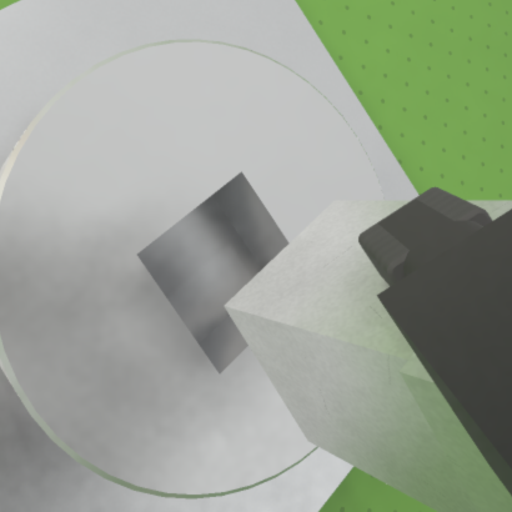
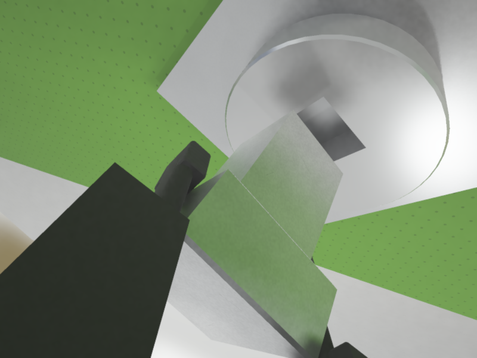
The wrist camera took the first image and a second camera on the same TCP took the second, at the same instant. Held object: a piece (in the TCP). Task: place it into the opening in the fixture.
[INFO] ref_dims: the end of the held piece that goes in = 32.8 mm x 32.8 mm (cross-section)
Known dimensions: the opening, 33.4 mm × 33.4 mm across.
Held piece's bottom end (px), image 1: (321, 316)
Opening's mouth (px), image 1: (231, 268)
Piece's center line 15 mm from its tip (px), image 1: (378, 330)
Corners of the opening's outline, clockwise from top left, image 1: (136, 254), (241, 171), (314, 280), (219, 374)
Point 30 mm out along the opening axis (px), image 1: (301, 269)
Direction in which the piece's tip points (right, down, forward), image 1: [-0.51, 0.09, 0.86]
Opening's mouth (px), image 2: (316, 138)
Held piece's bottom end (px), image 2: (288, 158)
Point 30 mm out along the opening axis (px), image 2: (302, 181)
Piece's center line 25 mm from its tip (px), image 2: (264, 196)
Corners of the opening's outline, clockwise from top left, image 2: (270, 130), (323, 96), (366, 147), (310, 171)
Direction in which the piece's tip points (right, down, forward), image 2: [0.47, -0.62, 0.63]
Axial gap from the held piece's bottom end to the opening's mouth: 2.63 cm
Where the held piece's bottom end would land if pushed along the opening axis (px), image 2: (301, 122)
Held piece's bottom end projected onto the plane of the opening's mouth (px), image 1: (257, 307)
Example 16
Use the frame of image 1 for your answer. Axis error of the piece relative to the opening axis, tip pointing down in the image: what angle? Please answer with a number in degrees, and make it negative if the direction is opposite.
-5
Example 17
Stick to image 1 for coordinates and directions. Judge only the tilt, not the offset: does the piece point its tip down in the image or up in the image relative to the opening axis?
Up
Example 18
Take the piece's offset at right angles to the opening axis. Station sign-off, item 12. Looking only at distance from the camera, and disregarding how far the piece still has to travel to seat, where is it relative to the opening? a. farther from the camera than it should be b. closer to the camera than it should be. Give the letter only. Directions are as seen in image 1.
a
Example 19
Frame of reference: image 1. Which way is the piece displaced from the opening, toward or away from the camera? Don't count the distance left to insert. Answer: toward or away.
away
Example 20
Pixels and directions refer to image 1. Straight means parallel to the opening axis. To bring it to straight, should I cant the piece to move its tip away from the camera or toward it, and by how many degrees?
Tip away from the camera, 6°
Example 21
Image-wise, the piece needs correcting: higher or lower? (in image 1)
Higher
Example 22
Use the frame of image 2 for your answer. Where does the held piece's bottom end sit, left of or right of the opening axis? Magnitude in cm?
0.91 cm left
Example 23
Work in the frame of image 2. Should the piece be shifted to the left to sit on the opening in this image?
No
